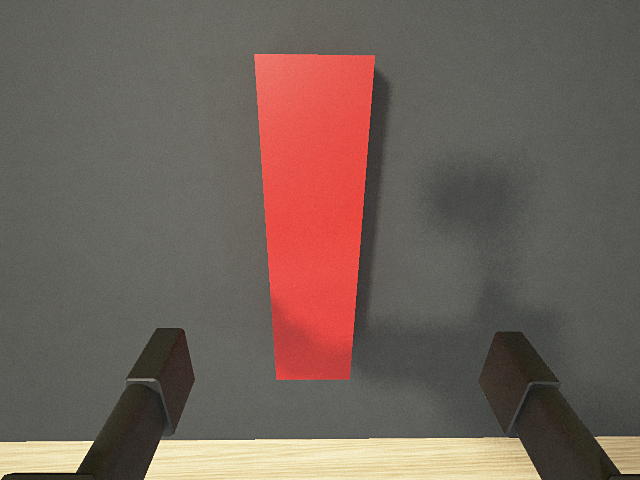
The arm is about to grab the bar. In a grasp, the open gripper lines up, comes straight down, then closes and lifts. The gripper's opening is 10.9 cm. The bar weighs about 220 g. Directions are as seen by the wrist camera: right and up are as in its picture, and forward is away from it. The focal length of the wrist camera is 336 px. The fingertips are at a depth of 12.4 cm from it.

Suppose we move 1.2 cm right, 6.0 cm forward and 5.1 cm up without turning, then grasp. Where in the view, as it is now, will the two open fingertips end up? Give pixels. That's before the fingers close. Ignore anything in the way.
(255, 224) and (454, 227)

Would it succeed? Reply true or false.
true

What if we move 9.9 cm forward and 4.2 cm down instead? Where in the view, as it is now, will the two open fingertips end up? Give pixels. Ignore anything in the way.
(248, 367) and (412, 368)
